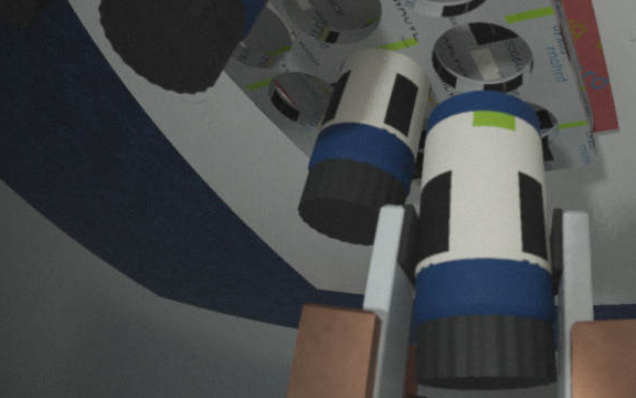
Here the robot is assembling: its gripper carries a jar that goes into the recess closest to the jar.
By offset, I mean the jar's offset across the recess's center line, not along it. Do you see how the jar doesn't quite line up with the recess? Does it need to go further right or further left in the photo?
It needs to go further left.
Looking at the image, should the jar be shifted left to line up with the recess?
Yes
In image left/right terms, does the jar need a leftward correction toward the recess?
Yes
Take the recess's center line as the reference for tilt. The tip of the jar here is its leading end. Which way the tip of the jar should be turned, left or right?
It should be turned to the right.
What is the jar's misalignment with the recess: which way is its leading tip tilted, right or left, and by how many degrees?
Left, 4 degrees
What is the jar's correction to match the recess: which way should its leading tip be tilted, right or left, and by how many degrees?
Right, 4 degrees
